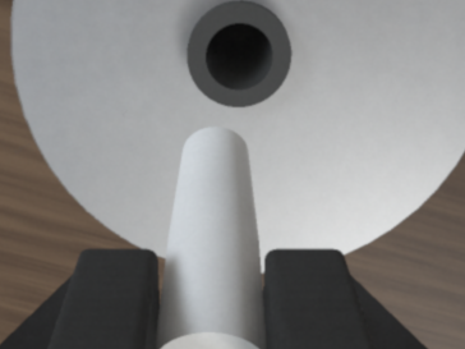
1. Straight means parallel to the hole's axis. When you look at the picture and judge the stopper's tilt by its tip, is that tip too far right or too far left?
The tip is too far right.
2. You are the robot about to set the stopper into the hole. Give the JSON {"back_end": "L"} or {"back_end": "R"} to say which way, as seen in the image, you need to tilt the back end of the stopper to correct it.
{"back_end": "R"}
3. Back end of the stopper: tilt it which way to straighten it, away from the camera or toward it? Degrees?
Toward the camera, 14°
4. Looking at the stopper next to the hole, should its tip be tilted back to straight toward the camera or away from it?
Its tip should be tilted back away from the camera.
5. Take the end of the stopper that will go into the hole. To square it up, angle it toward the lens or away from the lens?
Away from the lens
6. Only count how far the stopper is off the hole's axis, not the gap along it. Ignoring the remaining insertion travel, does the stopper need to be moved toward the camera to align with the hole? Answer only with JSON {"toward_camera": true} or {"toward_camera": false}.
{"toward_camera": true}
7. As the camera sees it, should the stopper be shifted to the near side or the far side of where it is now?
the near side
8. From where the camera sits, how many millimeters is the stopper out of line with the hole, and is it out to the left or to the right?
5.6 mm, to the left
